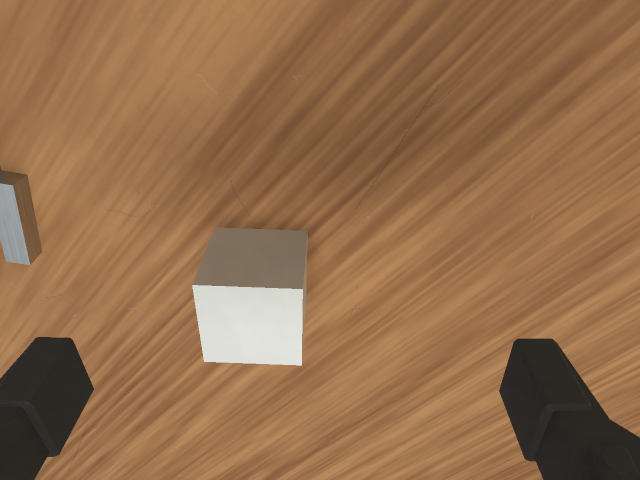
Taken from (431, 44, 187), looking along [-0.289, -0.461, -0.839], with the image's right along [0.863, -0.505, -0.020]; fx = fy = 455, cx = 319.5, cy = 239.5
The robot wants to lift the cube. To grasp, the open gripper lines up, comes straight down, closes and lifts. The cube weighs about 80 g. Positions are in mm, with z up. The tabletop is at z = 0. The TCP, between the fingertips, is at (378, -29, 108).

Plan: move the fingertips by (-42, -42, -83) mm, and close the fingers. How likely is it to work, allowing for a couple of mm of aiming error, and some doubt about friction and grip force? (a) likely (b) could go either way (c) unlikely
a
